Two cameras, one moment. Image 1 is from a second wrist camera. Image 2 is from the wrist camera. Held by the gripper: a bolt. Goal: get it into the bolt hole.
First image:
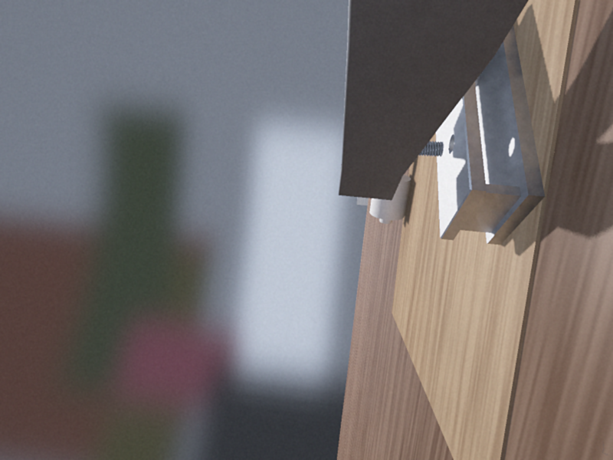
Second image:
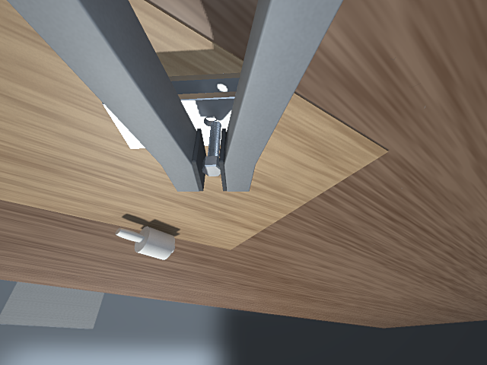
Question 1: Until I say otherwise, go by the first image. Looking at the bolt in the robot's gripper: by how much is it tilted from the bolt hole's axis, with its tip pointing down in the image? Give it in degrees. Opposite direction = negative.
-3

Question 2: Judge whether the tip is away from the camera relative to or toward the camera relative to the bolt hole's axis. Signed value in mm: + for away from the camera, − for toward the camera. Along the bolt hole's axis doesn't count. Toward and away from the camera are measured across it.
-3

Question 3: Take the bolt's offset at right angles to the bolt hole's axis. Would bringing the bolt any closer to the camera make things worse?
Yes

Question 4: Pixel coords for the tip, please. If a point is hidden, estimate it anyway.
[442, 149]

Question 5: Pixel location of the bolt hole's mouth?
[451, 144]

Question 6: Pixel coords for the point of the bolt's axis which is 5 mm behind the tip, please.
[426, 148]

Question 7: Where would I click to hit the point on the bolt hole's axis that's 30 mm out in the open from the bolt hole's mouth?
[356, 135]

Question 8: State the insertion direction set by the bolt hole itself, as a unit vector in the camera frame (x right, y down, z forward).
[0.99, 0.10, -0.06]

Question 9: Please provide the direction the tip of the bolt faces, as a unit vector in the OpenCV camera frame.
[0.99, 0.07, -0.12]

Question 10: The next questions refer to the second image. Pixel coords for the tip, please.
[216, 124]

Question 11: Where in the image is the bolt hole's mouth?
[210, 121]

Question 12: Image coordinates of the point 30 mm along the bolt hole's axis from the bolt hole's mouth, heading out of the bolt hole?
[203, 171]

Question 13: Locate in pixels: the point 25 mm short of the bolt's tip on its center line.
[212, 169]

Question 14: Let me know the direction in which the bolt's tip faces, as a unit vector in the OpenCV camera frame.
[0.00, -0.85, 0.53]

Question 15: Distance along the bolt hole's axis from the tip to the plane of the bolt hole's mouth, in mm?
3 mm

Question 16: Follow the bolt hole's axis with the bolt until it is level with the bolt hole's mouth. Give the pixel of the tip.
[216, 120]

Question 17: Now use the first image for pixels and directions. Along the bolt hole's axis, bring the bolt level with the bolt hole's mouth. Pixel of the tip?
[452, 150]
